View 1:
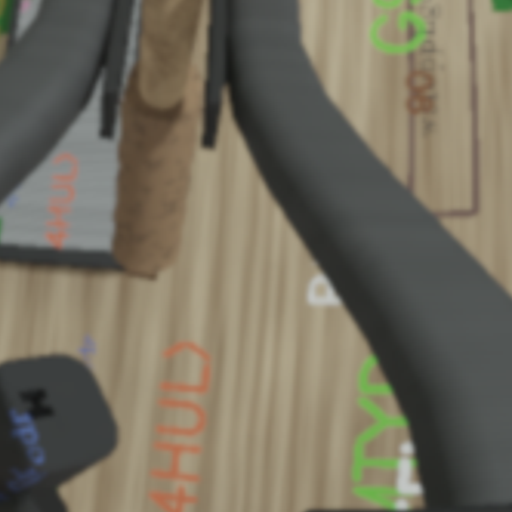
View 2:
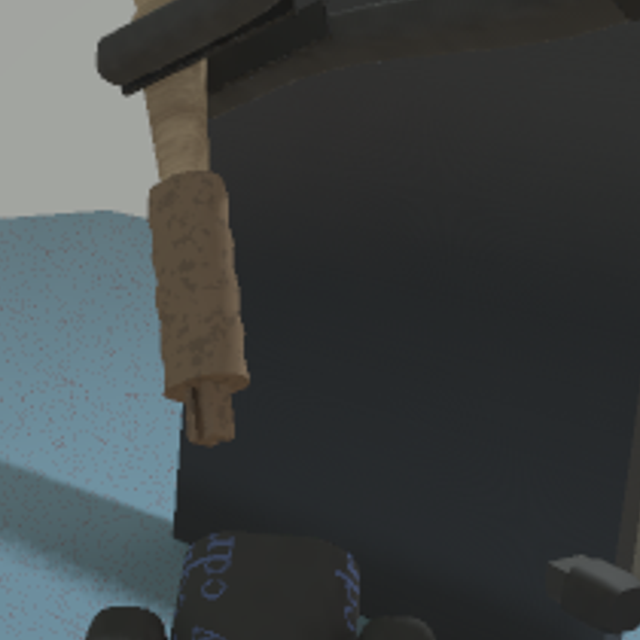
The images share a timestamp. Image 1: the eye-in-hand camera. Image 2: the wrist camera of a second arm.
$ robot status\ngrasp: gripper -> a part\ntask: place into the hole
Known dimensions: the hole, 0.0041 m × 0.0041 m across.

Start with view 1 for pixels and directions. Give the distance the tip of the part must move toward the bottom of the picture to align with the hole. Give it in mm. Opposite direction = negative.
5
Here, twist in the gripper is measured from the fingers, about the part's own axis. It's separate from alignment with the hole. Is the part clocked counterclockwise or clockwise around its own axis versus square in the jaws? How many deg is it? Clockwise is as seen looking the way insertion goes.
Can't tell exactly from this view: somewhere between 23° clockwise and 5° counterclockwise. I'd look again from closer, or from another side.
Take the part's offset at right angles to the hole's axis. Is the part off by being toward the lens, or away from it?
Away from the lens, 9 mm.
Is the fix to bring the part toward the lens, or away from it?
Toward the lens, 9 mm.
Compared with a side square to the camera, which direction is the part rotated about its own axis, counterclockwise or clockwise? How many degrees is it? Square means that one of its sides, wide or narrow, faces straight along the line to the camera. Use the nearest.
Hard to tell from this view: probably between 20° clockwise and 14° counterclockwise. A closer look or another angle would help.
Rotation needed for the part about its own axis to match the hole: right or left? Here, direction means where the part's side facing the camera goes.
Right
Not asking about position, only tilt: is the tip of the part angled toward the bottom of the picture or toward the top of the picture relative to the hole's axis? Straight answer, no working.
Down
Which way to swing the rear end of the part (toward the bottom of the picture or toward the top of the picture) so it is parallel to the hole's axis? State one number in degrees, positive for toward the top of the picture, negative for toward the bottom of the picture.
-21
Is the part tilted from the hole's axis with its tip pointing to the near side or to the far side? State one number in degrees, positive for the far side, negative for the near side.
21
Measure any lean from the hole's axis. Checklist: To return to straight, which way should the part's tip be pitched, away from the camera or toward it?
The tip should be pitched 21° toward the camera.
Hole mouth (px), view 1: [36, 403]
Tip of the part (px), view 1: [144, 267]
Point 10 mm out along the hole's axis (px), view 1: [74, 374]
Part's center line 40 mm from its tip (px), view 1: [169, 27]
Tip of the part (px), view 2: [212, 440]
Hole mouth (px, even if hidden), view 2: [259, 572]
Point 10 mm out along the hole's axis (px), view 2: [269, 493]
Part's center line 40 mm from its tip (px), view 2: [179, 133]
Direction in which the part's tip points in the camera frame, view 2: [0.11, 0.91, -0.39]
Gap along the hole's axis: 23 mm
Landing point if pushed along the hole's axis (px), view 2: [181, 607]
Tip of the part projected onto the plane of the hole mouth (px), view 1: [53, 346]
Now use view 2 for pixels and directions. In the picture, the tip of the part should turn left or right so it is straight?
left
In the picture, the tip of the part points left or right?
right
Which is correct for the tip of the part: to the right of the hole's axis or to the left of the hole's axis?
Left
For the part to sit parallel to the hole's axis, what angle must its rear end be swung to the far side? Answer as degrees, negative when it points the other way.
26
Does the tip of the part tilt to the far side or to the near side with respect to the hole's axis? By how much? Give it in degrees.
Far side, 26°
